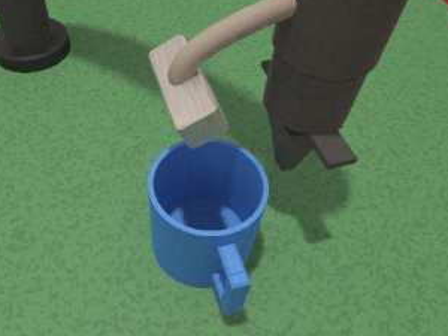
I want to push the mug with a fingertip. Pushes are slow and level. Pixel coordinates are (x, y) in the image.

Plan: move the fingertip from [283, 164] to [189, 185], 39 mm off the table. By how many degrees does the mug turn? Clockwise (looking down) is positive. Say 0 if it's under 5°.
-43
